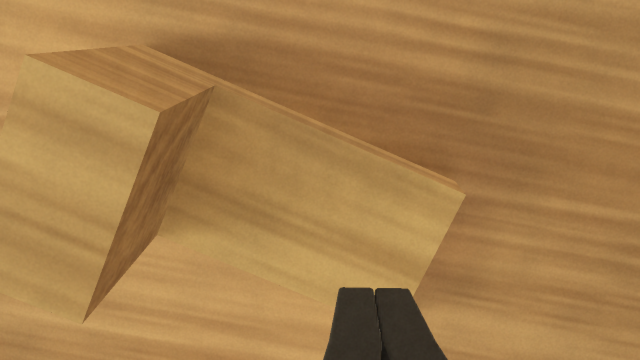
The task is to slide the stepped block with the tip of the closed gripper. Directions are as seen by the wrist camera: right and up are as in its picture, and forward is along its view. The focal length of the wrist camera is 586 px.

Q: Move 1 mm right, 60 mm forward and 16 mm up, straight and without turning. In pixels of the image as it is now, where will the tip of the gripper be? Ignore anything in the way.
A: (359, 223)

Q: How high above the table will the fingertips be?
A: 2 mm

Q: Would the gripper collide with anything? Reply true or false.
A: true

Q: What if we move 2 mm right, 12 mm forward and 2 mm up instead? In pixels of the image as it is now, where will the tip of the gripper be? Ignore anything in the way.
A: (376, 297)
